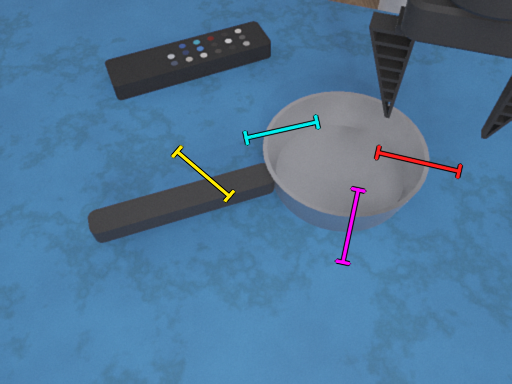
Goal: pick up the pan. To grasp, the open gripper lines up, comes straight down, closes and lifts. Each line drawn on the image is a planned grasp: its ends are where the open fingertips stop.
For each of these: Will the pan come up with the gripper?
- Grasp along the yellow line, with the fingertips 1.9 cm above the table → No.
